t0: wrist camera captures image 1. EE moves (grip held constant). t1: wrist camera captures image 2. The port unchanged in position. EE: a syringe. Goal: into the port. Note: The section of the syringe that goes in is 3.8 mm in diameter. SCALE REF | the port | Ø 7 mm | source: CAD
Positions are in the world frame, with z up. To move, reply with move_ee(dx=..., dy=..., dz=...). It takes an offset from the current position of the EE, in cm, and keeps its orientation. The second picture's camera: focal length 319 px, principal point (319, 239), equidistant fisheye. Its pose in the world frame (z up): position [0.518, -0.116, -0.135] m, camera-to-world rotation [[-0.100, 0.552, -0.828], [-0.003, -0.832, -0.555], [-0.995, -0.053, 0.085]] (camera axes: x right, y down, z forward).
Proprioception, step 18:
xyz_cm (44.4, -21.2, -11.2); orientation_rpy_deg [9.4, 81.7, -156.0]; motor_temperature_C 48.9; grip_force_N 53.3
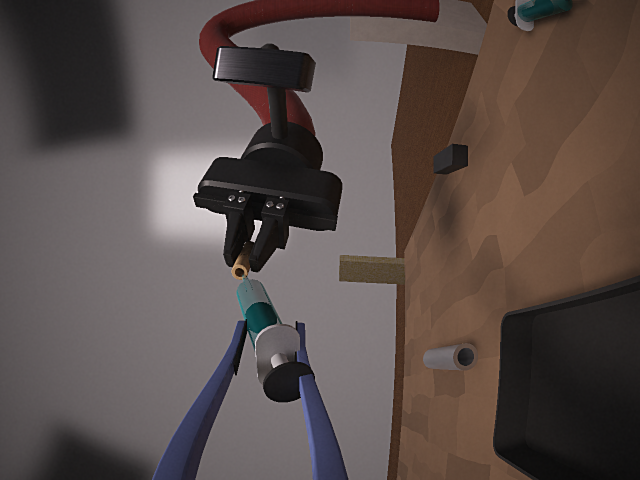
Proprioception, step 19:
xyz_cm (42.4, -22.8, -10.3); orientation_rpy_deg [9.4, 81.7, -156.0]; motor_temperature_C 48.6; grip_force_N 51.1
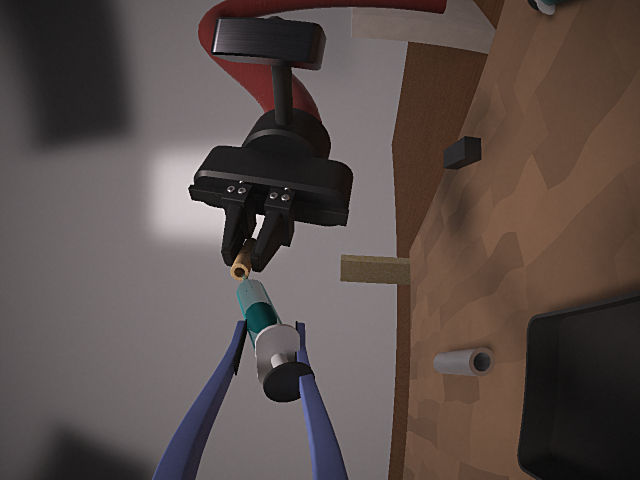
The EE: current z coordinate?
-10.3 cm
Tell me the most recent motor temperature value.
48.6 C
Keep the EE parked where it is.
move_ee(dx=0.0, dy=0.0, dz=0.0)
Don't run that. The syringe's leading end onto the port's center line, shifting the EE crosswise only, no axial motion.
move_ee(dx=0.0, dy=0.2, dz=0.3)
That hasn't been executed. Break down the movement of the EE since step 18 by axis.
(-2.0, -1.6, 0.9)
